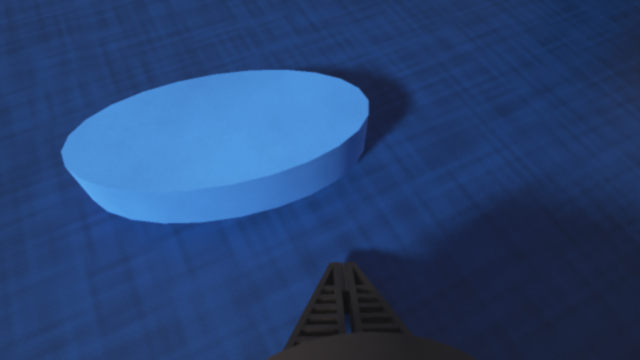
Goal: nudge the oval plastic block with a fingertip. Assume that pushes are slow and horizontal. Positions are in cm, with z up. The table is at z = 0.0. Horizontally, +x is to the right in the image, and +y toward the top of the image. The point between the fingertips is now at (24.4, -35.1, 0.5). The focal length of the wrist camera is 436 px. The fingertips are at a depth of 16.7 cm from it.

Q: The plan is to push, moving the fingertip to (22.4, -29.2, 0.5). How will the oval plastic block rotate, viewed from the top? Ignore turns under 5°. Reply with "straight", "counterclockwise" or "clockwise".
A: counterclockwise

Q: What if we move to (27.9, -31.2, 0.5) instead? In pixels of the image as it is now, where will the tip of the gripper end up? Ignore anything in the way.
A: (421, 187)

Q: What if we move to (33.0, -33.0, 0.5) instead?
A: (552, 224)

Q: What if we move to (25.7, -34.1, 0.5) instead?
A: (374, 249)

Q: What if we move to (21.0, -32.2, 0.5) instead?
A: (259, 206)
